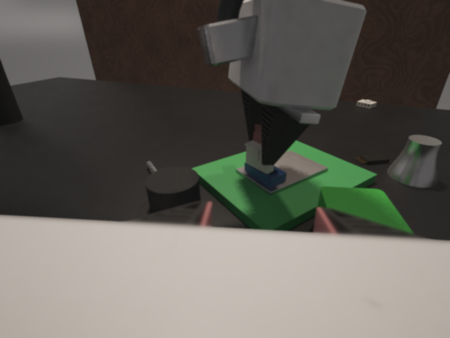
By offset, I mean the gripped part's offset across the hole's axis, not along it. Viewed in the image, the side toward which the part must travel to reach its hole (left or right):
Right
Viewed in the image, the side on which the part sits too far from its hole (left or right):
Left
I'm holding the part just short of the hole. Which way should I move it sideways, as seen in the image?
Right.
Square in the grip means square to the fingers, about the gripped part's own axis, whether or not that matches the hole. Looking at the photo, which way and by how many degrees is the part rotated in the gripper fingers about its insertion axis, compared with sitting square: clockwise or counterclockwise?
counterclockwise, 26°
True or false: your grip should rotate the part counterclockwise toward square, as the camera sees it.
False
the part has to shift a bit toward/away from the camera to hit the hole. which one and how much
away, 8 mm
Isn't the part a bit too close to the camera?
Yes
